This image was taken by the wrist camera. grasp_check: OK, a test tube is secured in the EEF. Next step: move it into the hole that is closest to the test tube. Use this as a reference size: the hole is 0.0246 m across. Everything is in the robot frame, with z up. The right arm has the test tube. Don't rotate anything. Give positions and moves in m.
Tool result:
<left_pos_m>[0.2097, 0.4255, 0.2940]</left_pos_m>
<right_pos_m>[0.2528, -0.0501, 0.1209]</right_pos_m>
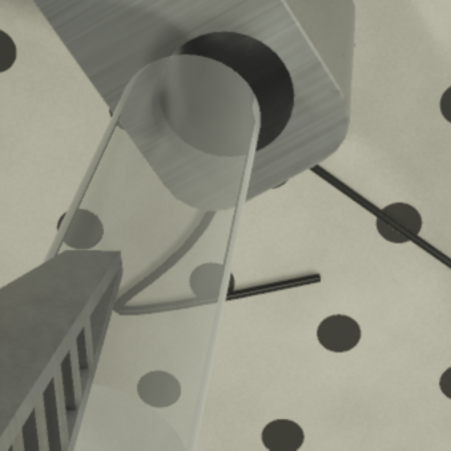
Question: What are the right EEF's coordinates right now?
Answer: [0.2528, -0.0501, 0.1209]
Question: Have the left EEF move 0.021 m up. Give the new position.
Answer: [0.2097, 0.4255, 0.3150]
